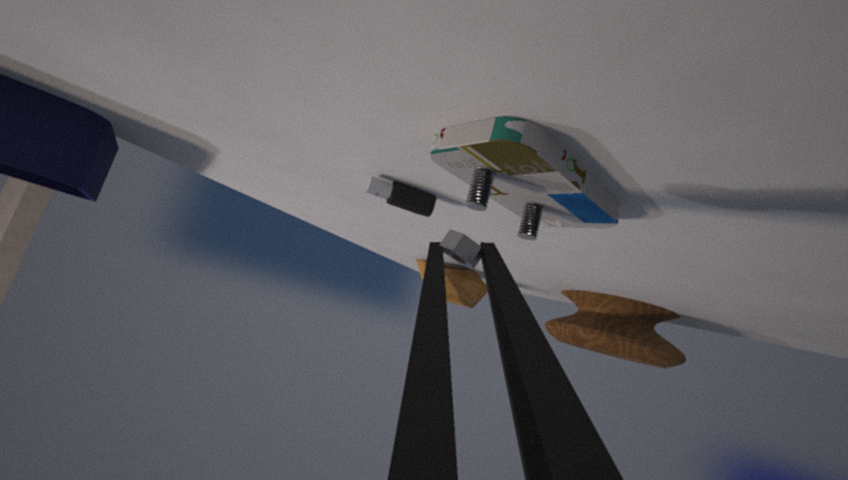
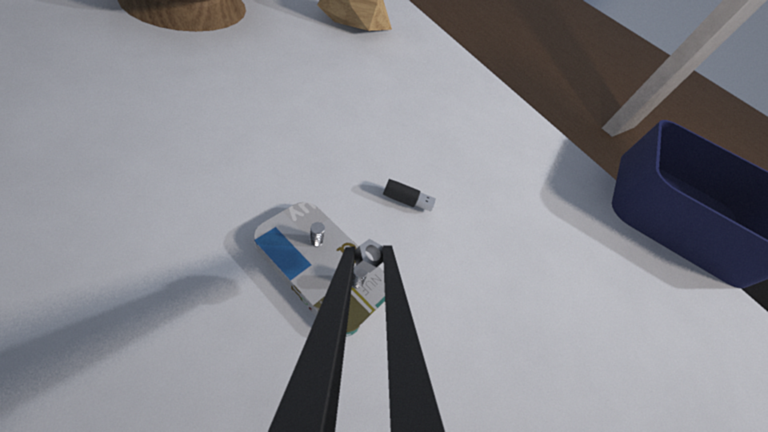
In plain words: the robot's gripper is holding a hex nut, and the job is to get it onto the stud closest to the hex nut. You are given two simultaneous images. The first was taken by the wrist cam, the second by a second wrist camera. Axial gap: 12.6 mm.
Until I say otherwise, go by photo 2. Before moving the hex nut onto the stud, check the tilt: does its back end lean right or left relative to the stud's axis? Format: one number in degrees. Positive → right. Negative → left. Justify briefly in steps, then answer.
Leading end at (365, 258)
10 mm back along its center line: (376, 249)
If it were straight, that would be at (370, 248)
The difference has a component of 6.7 px right
At about 2.18 px/mm, that's 6.7 / 2.18 = 3.1 mm
Its back end leans asin(3.1 / 10) = 18° that way, so its leading end points left
Final answer: +18
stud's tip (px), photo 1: (475, 207)
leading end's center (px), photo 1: (467, 241)
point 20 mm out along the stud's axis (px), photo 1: (461, 262)
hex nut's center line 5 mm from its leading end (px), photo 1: (459, 253)
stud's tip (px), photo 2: (361, 270)
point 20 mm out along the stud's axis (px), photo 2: (368, 250)
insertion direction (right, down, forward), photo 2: [-0.23, 0.58, 0.78]
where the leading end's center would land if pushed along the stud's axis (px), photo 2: (361, 270)
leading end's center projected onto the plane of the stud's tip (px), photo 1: (475, 207)
